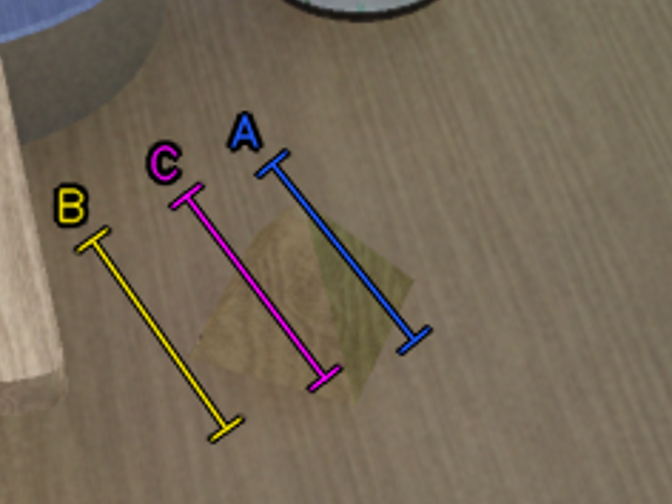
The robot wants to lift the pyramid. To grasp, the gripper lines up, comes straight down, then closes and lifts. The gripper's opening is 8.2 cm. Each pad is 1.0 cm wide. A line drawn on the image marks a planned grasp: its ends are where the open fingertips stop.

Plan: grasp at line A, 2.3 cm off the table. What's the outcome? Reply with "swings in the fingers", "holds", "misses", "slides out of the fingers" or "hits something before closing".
slides out of the fingers
